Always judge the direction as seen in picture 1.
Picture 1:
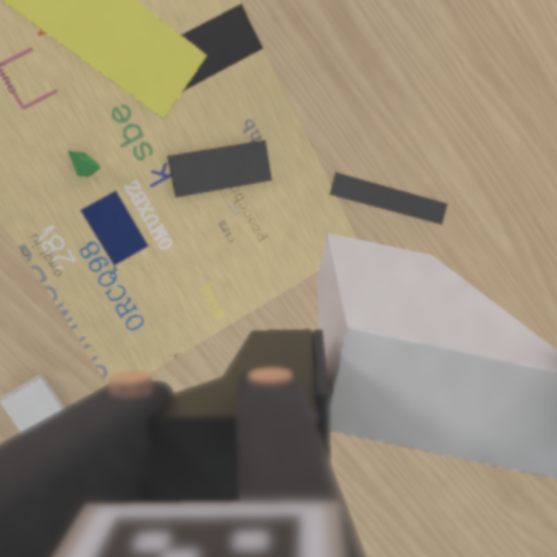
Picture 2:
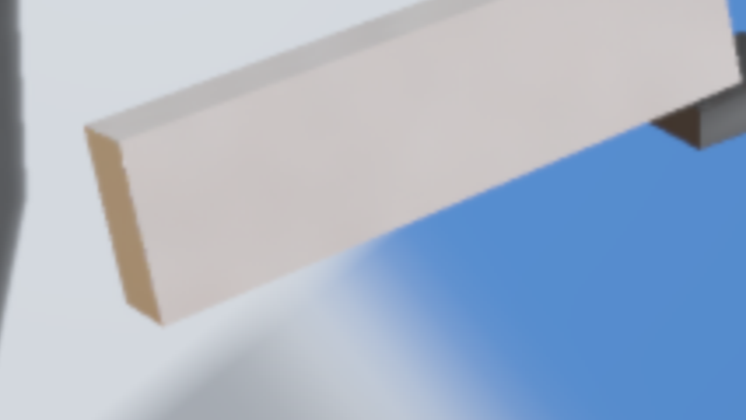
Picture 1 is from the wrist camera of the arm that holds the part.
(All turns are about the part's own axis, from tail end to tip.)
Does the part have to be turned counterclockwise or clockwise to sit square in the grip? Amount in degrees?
Counterclockwise, 13 deg
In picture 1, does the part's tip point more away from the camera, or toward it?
Away
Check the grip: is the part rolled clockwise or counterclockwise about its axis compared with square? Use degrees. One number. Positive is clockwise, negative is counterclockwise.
13
